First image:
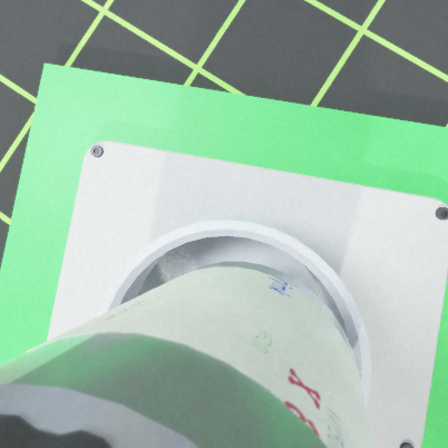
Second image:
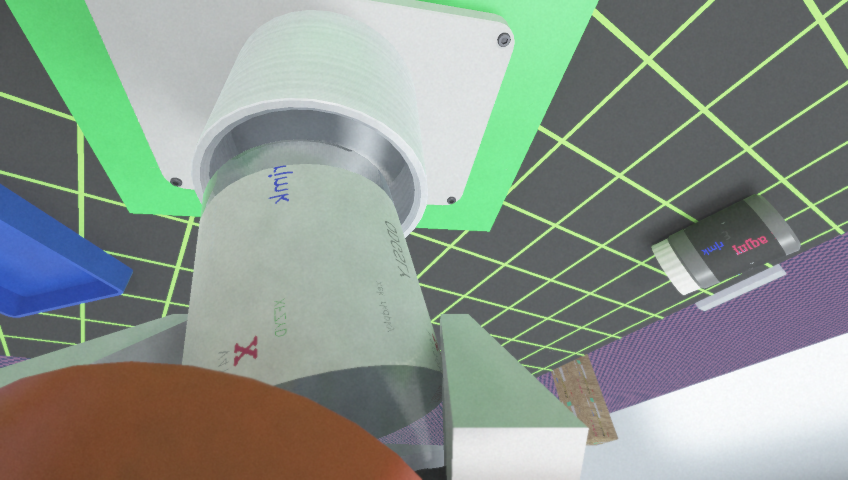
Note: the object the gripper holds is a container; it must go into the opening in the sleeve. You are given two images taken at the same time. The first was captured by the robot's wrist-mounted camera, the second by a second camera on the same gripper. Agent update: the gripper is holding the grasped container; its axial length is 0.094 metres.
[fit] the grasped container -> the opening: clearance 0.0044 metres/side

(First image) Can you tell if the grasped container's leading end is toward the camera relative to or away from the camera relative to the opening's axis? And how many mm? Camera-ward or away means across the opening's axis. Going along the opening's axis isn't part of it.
away, 1.0 mm

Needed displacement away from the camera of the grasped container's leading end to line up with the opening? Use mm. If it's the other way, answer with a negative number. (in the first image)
-1.0

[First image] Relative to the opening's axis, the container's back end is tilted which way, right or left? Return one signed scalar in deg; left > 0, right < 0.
11

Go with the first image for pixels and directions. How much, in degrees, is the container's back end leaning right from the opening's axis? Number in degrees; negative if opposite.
-11
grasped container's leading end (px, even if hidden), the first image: (240, 373)
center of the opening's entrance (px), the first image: (226, 361)
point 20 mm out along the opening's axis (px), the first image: (224, 394)
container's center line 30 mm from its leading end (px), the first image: (210, 435)
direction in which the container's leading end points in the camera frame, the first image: [0.27, 0.08, 0.96]
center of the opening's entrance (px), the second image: (317, 199)
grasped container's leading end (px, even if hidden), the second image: (303, 208)
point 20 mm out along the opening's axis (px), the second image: (311, 247)
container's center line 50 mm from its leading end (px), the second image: (319, 357)
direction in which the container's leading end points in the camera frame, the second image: [-0.27, -0.74, 0.61]
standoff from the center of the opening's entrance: 4.9 mm
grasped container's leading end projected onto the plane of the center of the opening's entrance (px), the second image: (305, 197)
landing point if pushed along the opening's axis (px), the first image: (240, 366)
